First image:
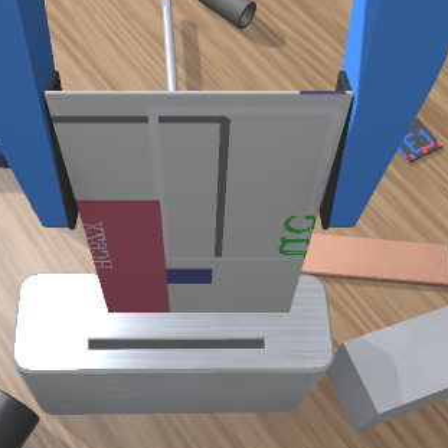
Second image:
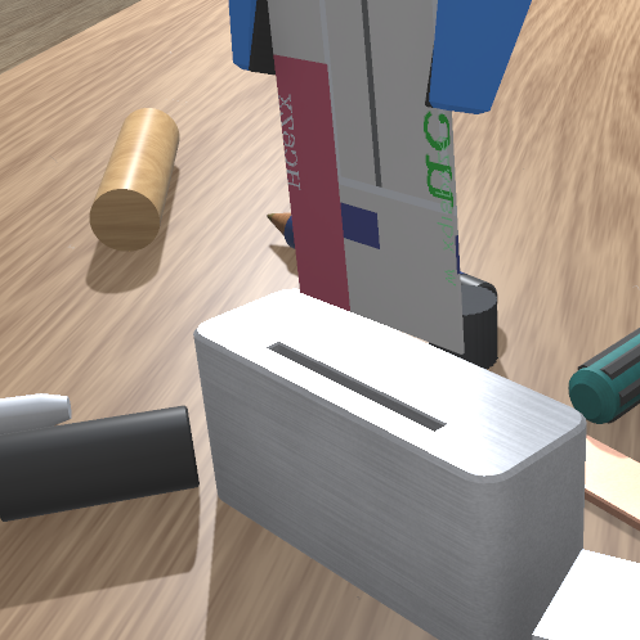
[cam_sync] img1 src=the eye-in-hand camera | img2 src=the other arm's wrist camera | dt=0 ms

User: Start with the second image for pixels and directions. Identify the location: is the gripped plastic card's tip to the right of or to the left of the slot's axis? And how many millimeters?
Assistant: 6.6 mm right

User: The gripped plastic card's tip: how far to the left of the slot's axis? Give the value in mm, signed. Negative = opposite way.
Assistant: -6.6

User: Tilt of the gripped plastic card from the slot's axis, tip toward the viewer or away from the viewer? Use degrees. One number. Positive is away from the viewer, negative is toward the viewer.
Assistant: -4

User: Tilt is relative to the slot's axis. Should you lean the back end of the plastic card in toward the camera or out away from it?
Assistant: toward

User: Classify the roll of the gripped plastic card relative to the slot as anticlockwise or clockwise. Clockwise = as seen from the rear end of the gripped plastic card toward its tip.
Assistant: Clockwise

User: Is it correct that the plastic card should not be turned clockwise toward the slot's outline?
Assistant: Yes

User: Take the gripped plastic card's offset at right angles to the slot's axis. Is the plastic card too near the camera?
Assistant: Yes

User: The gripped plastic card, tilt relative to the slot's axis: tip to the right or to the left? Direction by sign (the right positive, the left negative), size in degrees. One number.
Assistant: 1

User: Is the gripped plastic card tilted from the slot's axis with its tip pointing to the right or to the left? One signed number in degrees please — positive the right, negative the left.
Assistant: 1
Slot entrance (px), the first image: [178, 343]
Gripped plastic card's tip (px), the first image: [198, 311]
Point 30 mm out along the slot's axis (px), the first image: [182, 303]
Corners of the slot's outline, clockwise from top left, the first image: [89, 339], [264, 338], [265, 347], [89, 348]
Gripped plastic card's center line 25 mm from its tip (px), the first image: [198, 268]
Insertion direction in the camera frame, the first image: [-0.07, 0.42, 0.90]
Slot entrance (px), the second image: [351, 383]
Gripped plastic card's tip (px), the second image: [377, 321]
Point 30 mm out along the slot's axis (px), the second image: [341, 262]
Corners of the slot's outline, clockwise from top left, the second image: [268, 347], [278, 342], [444, 424], [434, 429]
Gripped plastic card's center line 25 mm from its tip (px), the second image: [367, 212]
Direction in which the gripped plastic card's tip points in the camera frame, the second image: [0.03, 0.91, 0.41]
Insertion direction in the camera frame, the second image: [0.00, 0.88, 0.47]
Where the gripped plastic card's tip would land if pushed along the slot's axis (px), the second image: [381, 385]
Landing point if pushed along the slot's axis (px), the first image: [195, 332]
